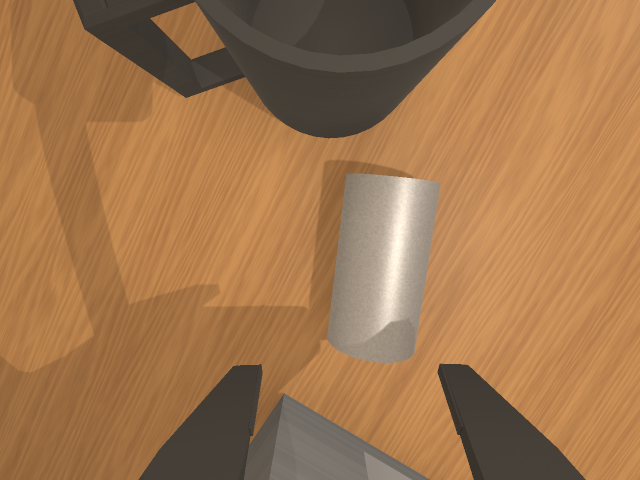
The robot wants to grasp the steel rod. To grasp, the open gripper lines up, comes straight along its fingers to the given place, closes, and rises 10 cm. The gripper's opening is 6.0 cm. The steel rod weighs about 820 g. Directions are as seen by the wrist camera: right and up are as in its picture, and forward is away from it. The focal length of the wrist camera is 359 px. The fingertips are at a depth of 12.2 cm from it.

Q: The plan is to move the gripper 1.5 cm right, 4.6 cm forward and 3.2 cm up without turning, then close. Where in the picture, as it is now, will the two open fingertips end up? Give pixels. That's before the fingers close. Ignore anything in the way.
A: (310, 264) and (437, 263)

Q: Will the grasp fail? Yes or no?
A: No

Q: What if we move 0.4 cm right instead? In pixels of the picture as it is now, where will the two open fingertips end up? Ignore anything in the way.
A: (273, 368) and (449, 367)

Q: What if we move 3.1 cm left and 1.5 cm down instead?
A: (171, 410) and (347, 410)

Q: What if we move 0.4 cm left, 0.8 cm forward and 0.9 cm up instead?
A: (254, 335) and (419, 334)

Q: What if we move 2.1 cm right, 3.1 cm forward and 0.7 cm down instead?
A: (323, 357) and (463, 357)
